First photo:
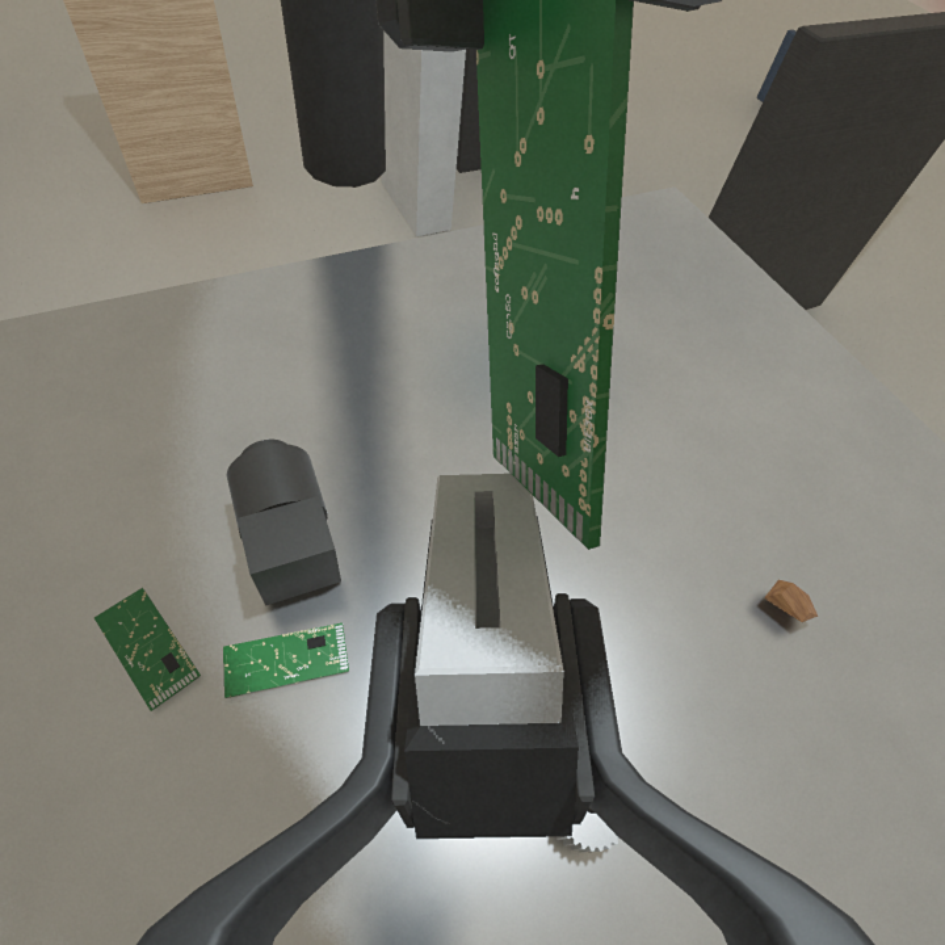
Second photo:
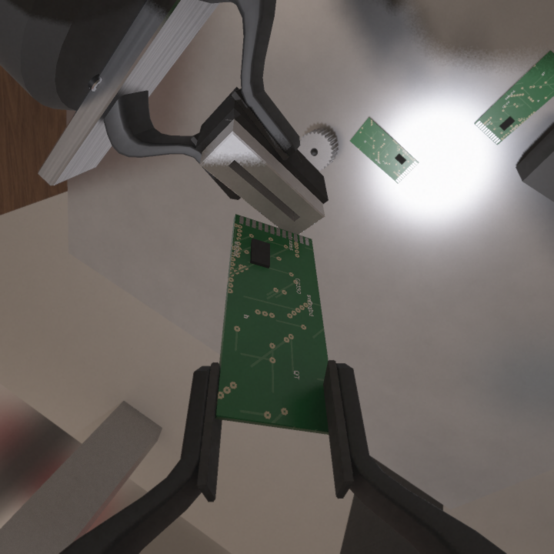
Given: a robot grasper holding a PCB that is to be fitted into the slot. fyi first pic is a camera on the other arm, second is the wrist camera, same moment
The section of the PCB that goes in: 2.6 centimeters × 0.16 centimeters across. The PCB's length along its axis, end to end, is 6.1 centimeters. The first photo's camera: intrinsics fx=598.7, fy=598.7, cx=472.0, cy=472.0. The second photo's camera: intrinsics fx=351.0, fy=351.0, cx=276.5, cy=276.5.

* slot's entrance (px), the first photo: [485, 548]
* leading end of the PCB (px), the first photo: [539, 496]
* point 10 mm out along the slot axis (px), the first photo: [483, 472]
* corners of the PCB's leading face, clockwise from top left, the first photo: [493, 457], [502, 455], [600, 547], [588, 551]
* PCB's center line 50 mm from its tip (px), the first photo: [540, 32]
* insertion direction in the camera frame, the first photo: [0.03, 0.88, 0.47]
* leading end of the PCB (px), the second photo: [274, 228]
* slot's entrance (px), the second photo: [266, 193]
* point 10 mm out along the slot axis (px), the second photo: [266, 215]
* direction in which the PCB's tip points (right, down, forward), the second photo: [-0.02, -0.73, 0.68]
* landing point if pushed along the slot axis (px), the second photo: [274, 227]
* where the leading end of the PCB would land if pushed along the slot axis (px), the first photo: [539, 499]

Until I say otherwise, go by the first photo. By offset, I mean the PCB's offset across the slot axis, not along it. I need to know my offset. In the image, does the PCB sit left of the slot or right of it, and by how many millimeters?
Right of it, 6.7 mm

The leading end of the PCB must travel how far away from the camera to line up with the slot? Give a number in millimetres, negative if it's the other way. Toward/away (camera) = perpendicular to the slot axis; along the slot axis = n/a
-11.3

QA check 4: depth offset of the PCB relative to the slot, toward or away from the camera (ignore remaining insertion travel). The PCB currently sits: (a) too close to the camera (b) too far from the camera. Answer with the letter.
b

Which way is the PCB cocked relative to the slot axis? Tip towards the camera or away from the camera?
away

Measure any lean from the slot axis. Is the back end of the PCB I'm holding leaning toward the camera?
Yes.

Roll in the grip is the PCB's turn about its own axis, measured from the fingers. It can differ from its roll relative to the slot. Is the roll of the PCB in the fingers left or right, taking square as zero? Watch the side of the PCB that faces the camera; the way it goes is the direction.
left

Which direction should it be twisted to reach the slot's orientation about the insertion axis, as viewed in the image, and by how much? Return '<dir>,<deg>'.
clockwise,23

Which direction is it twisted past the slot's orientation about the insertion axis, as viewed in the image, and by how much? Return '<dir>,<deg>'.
counterclockwise,23

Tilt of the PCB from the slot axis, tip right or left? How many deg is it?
right, 1°

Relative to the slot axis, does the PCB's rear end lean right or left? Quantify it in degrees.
left, 1°
